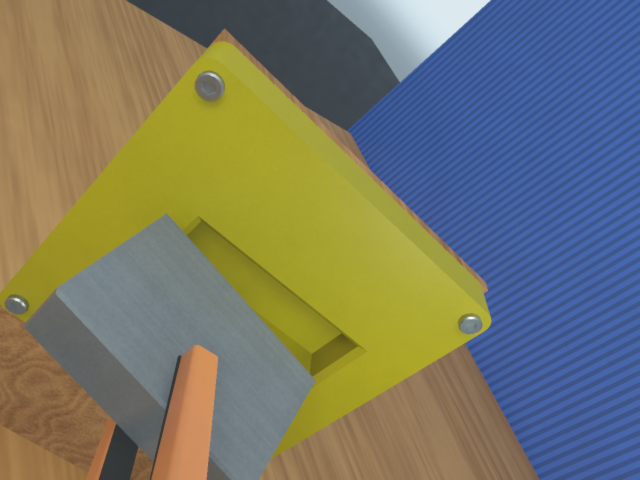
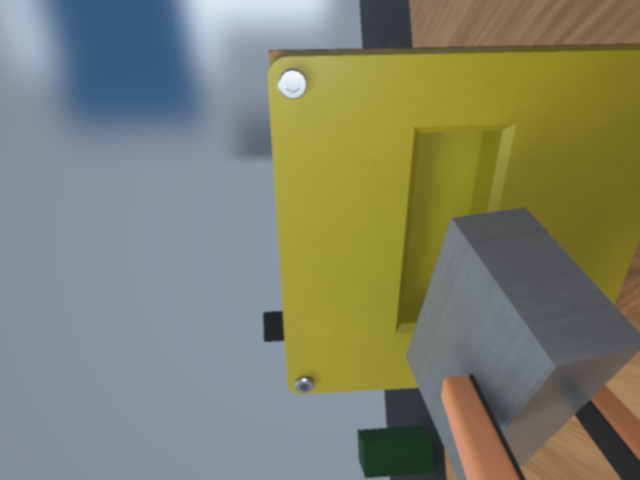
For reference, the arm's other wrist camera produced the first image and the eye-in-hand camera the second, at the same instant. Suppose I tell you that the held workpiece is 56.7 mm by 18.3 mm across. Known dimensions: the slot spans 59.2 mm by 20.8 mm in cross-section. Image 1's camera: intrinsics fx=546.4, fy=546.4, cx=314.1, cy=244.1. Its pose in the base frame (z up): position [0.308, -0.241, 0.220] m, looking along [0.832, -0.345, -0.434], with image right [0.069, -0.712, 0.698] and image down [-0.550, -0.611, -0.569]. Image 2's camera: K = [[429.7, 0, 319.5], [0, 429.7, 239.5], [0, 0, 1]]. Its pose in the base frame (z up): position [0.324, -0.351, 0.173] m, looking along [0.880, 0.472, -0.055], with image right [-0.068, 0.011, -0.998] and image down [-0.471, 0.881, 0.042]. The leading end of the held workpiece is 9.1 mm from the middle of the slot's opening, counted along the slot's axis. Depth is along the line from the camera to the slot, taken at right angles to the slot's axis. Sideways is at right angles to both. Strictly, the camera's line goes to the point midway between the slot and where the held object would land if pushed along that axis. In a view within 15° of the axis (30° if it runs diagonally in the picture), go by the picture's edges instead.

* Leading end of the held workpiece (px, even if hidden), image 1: (223, 312)
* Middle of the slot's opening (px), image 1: (259, 311)
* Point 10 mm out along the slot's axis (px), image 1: (253, 336)
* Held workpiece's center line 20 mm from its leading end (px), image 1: (179, 359)
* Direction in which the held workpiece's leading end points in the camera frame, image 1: [0.38, -0.45, 0.81]
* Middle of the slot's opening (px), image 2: (448, 241)
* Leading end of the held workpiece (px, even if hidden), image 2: (454, 291)
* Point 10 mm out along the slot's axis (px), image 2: (461, 260)
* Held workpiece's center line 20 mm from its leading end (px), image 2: (493, 356)
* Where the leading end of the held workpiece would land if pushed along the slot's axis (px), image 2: (443, 273)
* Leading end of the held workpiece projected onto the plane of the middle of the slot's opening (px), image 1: (230, 290)

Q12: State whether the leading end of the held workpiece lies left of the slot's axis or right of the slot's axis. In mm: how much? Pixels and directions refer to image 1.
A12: 9.2 mm left

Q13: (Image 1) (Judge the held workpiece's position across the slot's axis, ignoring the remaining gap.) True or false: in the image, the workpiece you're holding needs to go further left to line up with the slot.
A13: False

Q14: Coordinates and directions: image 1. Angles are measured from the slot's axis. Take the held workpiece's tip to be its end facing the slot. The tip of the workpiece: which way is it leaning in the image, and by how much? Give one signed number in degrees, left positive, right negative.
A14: -19°

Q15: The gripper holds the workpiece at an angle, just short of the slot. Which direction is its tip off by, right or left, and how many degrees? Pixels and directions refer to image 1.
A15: Right, 19 degrees

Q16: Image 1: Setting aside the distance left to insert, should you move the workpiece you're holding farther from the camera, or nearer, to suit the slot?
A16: Farther

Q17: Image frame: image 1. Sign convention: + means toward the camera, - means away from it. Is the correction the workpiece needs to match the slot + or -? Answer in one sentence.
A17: The correction is -.

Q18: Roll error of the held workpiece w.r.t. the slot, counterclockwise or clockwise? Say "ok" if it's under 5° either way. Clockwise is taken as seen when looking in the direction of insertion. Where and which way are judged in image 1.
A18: ok

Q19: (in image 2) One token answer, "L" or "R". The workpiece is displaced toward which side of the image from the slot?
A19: L

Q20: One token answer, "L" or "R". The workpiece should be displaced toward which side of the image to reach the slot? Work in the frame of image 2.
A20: R

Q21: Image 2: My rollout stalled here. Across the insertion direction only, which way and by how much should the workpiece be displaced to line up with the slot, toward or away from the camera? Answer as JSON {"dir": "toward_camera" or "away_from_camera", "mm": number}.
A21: {"dir": "toward_camera", "mm": 8.7}

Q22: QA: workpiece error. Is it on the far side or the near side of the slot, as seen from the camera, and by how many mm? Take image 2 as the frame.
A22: Far side, 8.7 mm
